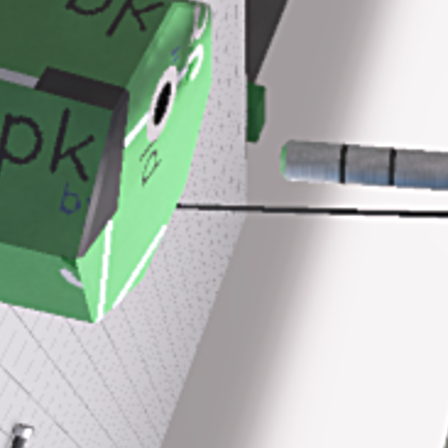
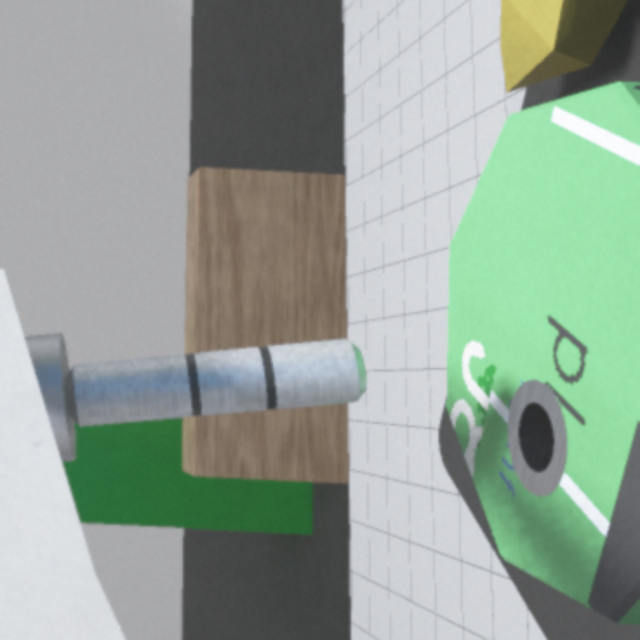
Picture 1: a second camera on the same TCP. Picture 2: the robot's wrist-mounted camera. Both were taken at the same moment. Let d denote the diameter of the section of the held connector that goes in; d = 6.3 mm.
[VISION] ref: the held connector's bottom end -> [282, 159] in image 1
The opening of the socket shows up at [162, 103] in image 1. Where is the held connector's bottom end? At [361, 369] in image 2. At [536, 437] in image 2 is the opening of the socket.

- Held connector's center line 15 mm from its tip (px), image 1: [379, 166]
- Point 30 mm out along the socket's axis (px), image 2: [242, 422]
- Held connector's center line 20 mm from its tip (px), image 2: [163, 387]
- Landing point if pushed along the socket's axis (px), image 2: [537, 378]
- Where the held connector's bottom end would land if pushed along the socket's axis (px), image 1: [163, 127]
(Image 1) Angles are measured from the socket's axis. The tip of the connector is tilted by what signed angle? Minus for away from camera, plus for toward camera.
-3°
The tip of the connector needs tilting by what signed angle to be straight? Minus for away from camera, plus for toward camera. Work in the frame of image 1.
+3°
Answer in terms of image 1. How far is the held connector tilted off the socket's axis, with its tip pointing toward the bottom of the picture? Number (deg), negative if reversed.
11
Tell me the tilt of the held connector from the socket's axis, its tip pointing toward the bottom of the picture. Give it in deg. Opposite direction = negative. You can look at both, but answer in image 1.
11
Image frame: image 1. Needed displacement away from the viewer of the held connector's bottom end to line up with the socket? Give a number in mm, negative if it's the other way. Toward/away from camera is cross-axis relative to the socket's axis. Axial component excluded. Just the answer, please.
-5
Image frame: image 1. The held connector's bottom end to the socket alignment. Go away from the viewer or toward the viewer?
Toward
